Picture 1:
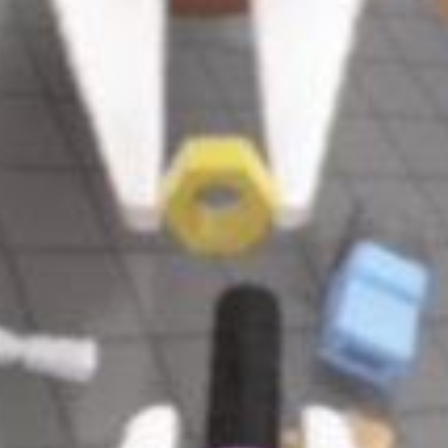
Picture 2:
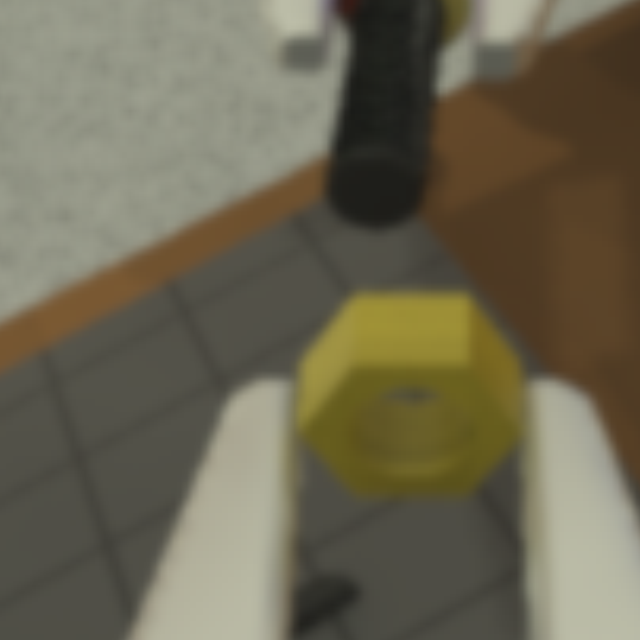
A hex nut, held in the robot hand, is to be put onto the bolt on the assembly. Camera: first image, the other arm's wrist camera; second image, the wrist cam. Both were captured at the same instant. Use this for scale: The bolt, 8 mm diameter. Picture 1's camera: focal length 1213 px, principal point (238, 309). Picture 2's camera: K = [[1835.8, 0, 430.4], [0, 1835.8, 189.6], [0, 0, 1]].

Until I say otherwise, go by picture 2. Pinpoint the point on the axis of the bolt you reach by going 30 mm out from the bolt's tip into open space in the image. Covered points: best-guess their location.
(330, 480)
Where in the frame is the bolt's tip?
(373, 192)
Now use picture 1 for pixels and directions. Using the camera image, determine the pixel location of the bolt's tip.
(247, 307)
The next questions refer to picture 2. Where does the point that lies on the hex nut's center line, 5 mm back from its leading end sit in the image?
(411, 413)
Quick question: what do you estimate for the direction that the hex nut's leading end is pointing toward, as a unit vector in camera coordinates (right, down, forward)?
[0.00, -0.65, 0.76]
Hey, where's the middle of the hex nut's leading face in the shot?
(411, 358)
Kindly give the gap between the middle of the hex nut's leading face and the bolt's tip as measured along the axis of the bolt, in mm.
18.2 mm
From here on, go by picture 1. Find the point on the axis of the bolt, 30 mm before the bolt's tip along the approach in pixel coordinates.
(253, 157)
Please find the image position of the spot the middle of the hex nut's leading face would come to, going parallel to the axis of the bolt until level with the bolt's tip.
(210, 306)
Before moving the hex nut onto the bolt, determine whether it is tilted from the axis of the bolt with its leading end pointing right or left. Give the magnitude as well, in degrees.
right, 4°
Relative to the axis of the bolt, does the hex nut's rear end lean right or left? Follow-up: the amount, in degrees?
left, 4°
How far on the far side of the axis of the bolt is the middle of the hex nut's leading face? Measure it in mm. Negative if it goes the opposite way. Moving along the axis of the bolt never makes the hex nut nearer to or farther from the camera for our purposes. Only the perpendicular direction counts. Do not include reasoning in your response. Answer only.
0.3
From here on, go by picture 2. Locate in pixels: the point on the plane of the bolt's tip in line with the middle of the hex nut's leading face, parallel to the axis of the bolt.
(429, 196)
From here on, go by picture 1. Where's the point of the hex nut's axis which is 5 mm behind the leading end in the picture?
(216, 189)
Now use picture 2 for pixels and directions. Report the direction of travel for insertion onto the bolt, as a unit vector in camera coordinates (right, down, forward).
[0.07, -0.60, 0.80]
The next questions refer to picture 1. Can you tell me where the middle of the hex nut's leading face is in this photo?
(217, 210)
